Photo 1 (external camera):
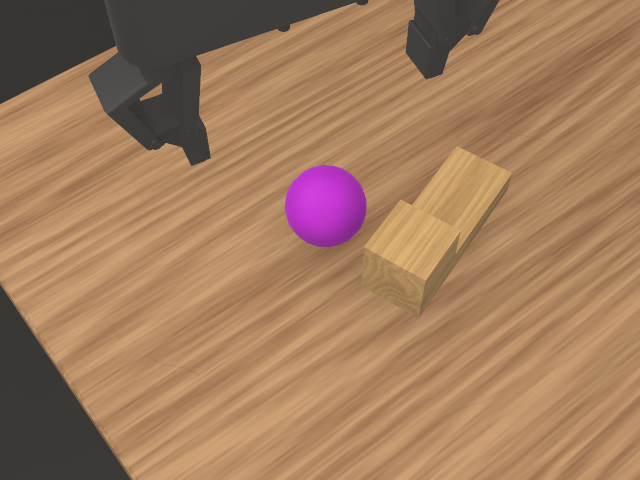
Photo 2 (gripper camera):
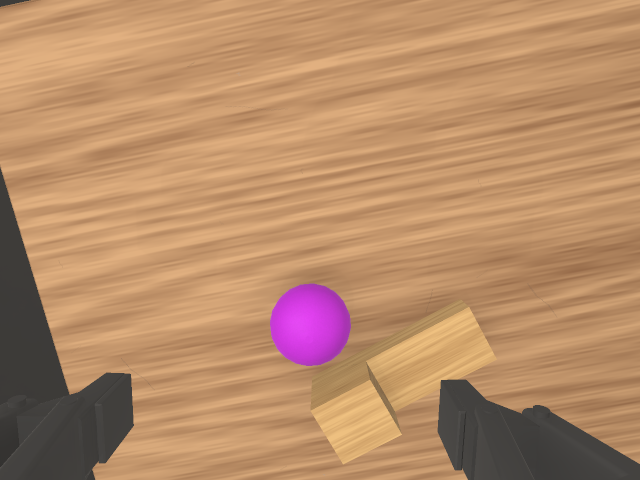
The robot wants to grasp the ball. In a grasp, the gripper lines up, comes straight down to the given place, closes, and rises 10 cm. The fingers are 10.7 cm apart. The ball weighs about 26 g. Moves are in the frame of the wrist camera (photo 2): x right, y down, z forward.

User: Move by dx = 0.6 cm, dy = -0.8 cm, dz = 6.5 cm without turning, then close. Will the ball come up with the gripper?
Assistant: No

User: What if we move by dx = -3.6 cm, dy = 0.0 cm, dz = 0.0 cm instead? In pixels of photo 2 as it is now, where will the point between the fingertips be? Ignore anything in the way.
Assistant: (183, 402)
